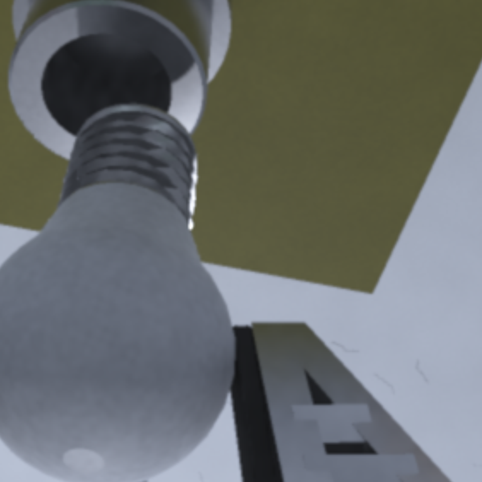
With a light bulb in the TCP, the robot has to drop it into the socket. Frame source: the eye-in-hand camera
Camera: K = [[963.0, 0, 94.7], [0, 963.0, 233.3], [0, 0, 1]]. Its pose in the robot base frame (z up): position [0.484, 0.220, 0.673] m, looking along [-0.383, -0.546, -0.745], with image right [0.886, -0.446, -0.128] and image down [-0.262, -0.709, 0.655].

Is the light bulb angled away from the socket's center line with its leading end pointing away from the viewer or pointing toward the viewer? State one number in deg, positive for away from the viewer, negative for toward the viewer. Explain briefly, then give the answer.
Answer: If it were straight, the light bulb would be seen about 37° from end-on
It's seen about 38° from end-on
Its rear end leans 38 - 37 = 1° away from the viewer, so its leading end points toward the viewer
Answer: -1

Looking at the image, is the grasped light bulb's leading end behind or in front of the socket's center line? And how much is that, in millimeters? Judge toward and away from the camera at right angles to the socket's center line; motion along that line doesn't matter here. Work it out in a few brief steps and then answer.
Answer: Leading end at (135, 152), socket at (106, 92)
Gap along the axis ≈ 6.6 mm
Pushed straight in, it lands at (141, 113)
Its miss has a component of 13.8 px away from the viewer
Scale that way ≈ 8.44 px/mm
Offset = 13.8 / 8.44 = 1.6 mm
Answer: 1.6 mm behind

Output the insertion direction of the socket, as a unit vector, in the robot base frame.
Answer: [0.00, 0.00, -1.00]

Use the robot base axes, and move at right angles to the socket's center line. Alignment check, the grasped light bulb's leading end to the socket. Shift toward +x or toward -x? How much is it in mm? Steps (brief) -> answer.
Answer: Move to the right ≈ -3.9 mm, along [0.82, -0.57, 0.00]
Move away from the viewer ≈ -1.6 mm, along [-0.57, -0.82, 0.00]
x: -3.9 × 0.82 + -1.6 × -0.57 = -2.3 mm
Answer: 2.3 mm -x

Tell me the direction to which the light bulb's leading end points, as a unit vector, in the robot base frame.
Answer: [0.01, 0.01, -1.00]
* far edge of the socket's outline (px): (97, 144)
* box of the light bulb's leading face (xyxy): [75, 102, 196, 198]
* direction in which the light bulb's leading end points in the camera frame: [0.13, -0.67, 0.73]
